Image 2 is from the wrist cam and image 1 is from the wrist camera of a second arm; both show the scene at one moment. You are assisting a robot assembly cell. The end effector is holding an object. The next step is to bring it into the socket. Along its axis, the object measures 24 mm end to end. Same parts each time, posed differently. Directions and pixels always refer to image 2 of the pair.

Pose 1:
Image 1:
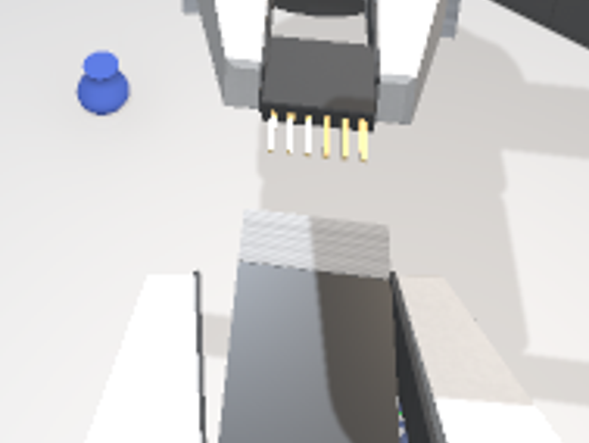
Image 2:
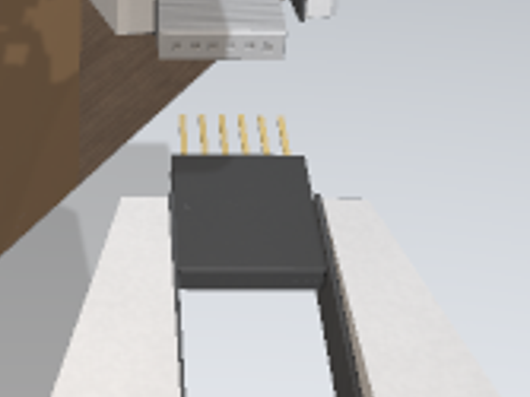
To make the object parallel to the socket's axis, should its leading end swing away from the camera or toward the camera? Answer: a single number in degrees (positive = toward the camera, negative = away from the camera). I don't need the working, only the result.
0.0
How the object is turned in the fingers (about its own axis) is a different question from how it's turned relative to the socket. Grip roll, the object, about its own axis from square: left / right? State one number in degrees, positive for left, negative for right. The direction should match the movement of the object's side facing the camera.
0.0
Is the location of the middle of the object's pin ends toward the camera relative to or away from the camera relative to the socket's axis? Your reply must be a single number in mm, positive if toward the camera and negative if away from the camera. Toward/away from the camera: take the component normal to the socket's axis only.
0.0
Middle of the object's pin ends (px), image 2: (231, 117)

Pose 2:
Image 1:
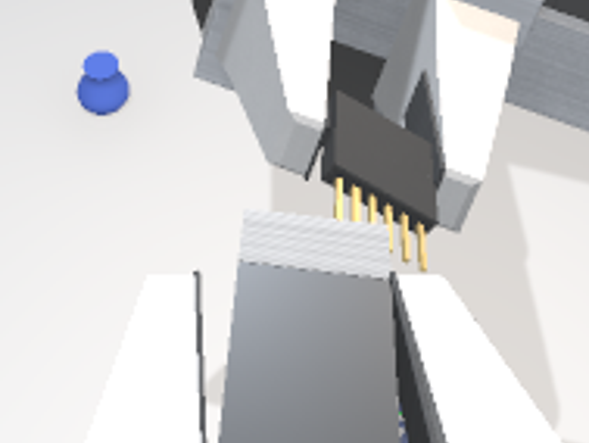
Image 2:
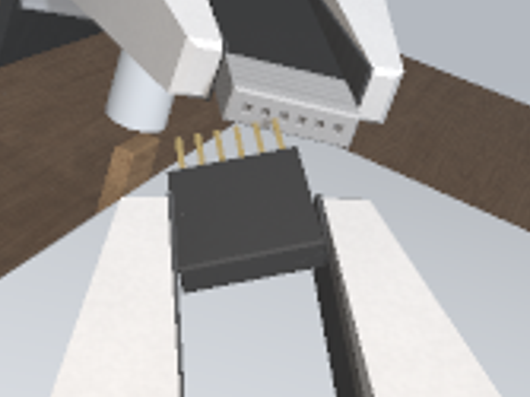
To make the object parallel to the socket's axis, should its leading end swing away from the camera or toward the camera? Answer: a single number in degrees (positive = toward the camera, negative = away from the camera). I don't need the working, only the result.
-1.0
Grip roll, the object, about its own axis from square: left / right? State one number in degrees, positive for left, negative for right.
12.7
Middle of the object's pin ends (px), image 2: (226, 130)
